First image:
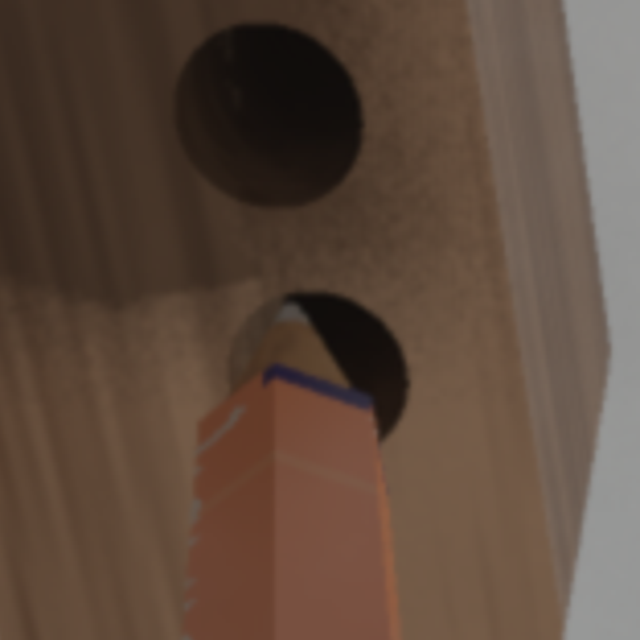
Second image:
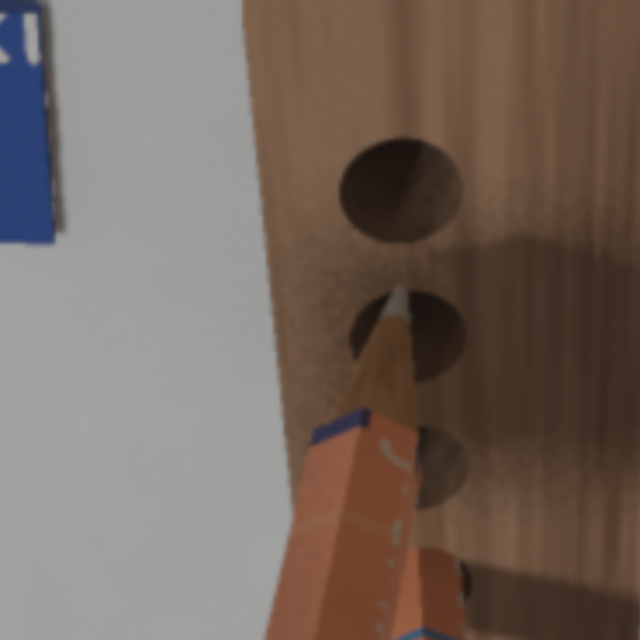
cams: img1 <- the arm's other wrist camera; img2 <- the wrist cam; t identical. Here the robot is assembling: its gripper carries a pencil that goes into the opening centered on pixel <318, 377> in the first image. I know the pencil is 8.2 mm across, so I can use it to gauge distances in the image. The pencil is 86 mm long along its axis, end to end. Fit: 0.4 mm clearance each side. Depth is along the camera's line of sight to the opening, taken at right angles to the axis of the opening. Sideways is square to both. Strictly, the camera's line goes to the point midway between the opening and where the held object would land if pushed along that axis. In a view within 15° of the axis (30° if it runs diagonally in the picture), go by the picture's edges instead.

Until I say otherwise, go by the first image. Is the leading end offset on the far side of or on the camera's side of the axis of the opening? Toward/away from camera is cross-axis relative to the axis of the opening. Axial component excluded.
Camera's side
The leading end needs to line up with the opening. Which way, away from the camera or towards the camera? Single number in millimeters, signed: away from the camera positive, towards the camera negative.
4.3
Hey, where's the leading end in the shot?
(291, 312)
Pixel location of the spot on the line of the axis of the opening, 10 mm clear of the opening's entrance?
(286, 451)
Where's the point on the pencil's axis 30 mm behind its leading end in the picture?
(295, 566)
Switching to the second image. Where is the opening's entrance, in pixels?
(400, 192)
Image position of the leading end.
(401, 289)
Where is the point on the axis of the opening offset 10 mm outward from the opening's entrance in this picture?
(406, 277)
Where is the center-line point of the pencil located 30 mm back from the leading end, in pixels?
(342, 572)
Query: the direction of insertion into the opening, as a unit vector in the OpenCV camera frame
[-0.01, -0.76, 0.65]
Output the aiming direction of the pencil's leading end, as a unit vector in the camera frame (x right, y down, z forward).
[0.15, -0.75, 0.64]
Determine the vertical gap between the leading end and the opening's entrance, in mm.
4.7 mm
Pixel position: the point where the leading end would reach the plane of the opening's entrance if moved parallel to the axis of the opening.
(399, 249)
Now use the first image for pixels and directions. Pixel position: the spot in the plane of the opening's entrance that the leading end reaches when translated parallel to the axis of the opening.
(306, 281)
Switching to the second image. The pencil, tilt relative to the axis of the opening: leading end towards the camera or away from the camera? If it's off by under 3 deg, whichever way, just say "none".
none
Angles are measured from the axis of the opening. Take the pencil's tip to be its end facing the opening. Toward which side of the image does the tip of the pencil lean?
Right
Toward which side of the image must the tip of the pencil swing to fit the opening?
Left
